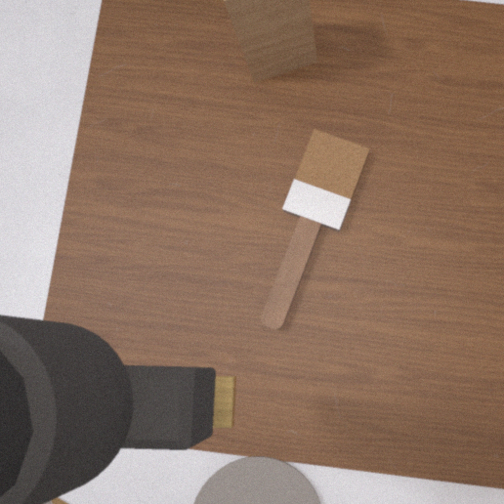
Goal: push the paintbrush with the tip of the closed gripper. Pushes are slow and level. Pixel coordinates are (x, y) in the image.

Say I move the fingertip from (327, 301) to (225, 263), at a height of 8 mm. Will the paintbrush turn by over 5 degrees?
Yes
